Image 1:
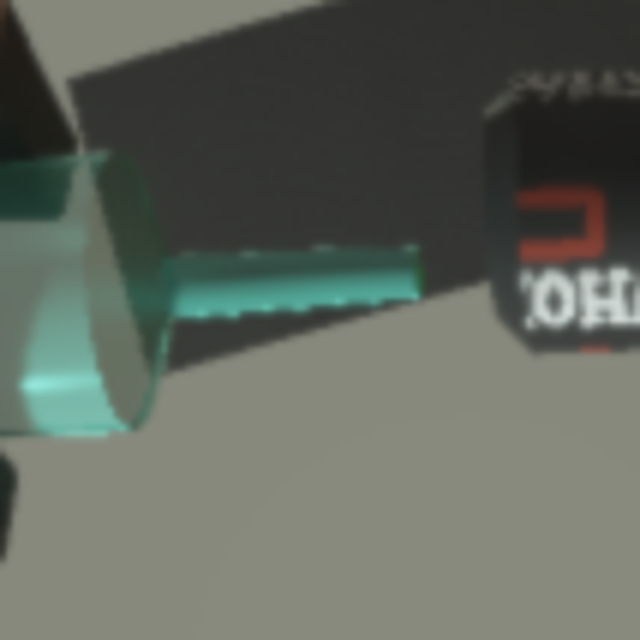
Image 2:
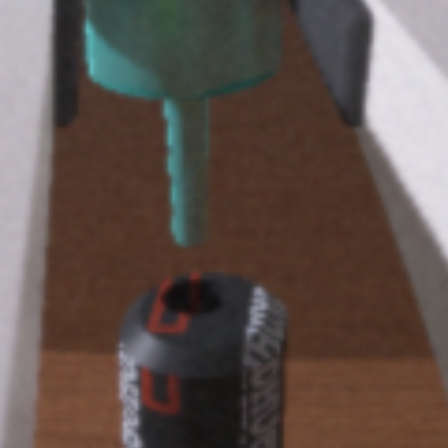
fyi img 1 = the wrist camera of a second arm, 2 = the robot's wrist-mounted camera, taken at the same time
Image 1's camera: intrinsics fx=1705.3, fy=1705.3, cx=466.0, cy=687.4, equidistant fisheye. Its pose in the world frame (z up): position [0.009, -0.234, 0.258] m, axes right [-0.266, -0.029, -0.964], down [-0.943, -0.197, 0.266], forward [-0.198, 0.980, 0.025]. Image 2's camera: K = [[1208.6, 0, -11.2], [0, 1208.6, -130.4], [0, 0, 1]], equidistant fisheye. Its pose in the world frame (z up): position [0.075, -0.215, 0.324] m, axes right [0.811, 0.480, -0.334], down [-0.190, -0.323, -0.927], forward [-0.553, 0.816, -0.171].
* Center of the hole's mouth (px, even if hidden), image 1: x=496, y=245
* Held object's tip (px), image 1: x=417, y=272
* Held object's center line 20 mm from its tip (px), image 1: x=144, y=289
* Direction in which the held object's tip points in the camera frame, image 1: [1.00, -0.02, -0.10]
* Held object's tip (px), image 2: x=191, y=238
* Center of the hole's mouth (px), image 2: x=195, y=296
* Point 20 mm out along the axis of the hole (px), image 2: x=191, y=136
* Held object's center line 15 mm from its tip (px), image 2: x=187, y=116
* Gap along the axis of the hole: 6 mm
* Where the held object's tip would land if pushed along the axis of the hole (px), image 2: x=192, y=282
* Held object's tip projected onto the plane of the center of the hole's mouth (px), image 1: x=500, y=268
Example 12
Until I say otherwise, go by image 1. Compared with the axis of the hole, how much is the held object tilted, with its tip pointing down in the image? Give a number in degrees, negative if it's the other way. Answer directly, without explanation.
0
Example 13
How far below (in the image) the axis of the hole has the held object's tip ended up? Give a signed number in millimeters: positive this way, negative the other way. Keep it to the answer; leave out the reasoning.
2
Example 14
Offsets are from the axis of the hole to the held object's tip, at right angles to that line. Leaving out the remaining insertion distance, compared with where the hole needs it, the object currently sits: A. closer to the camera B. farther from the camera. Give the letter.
B
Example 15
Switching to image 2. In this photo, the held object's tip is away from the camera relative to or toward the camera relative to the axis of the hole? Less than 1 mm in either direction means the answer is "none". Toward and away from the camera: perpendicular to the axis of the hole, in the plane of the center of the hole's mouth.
Away
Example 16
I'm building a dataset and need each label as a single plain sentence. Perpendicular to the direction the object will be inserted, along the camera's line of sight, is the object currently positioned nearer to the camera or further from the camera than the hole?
It is positioned further from the camera.
